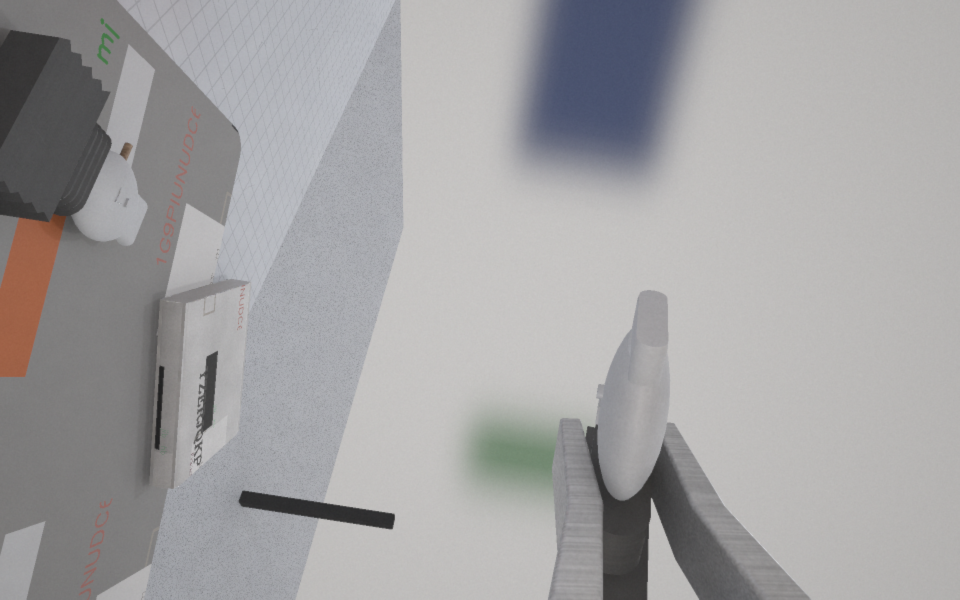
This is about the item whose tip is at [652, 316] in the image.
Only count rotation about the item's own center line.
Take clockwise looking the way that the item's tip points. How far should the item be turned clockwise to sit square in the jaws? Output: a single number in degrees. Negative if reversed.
16.2
